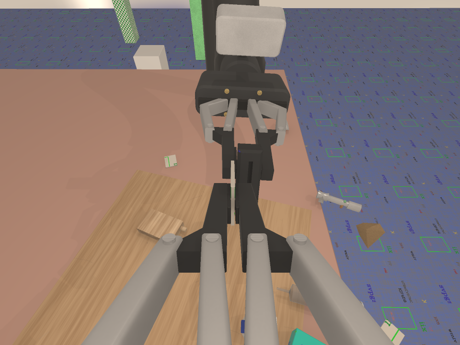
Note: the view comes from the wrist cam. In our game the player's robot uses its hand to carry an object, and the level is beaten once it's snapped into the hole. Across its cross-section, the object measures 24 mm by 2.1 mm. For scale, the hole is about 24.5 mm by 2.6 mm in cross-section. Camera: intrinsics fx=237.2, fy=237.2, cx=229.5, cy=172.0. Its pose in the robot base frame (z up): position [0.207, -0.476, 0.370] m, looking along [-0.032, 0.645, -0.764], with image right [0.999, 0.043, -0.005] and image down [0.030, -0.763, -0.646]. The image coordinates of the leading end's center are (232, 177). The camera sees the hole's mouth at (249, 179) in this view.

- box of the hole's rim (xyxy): [246, 161, 253, 196]
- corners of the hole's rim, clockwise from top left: (248, 161), (253, 161), (249, 196), (246, 196)
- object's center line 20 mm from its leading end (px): (232, 194)
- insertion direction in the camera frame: [0.00, -0.37, 0.93]
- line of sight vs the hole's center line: 24°
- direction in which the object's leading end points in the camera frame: [0.00, -0.45, 0.90]
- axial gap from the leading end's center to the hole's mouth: 1 mm
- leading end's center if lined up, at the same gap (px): (249, 180)
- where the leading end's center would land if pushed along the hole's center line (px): (232, 177)
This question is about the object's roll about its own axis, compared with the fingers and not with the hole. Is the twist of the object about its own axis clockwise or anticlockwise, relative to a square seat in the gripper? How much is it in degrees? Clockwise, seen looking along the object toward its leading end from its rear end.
0°
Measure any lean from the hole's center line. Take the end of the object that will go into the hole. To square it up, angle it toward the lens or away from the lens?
Away from the lens
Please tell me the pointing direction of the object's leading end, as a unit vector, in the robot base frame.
[-0.04, 0.92, -0.40]
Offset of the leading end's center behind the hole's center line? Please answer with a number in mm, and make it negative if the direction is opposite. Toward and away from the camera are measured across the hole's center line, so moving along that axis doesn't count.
-3
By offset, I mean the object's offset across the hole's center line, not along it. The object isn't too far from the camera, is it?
No, it isn't.
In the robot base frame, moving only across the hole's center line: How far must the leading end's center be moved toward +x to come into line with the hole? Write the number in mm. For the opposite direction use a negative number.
11
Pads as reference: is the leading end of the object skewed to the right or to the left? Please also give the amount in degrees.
0°
